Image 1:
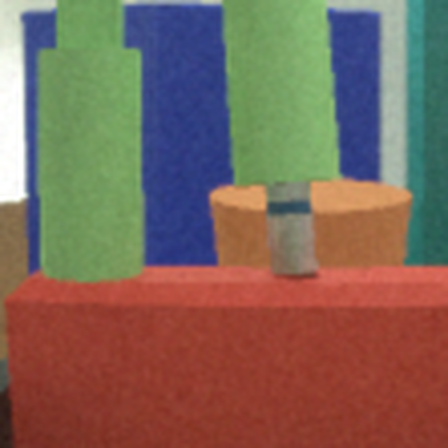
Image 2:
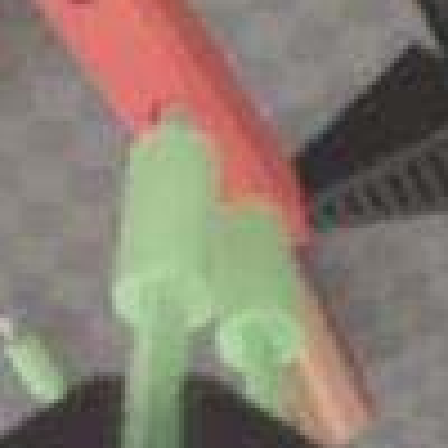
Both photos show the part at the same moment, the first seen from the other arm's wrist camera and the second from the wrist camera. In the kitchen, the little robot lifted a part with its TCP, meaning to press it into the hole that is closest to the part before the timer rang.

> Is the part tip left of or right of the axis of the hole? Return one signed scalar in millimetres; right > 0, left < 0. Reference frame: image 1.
-0.2
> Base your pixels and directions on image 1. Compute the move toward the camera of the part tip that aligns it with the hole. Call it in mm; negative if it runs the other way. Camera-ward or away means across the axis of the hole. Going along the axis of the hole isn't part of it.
-1.2
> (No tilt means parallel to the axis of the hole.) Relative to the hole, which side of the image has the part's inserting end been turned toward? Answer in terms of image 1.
Right
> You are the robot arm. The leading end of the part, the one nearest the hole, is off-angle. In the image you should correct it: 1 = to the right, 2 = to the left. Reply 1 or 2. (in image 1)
2
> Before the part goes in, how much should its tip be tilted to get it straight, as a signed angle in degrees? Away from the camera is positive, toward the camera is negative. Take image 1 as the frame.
+7°
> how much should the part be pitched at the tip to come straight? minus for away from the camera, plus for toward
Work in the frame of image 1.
-7°
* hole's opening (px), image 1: [295, 274]
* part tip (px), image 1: [294, 272]
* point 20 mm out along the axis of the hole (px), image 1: [295, 104]
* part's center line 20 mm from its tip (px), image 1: [281, 102]
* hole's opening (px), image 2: [169, 116]
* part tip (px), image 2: [176, 115]
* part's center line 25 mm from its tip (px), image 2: [169, 232]
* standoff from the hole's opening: 0.5 mm
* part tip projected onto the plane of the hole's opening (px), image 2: [176, 113]
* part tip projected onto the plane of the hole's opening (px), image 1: [294, 276]
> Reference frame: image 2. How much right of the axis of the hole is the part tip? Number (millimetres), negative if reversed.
1.1
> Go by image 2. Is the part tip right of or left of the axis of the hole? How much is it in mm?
right, 1.1 mm
